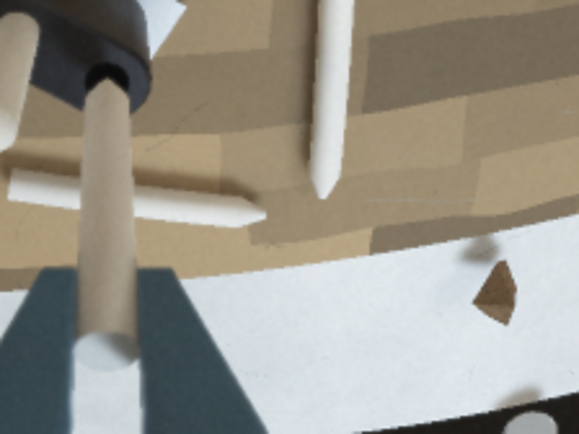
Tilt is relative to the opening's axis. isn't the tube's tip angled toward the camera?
yes
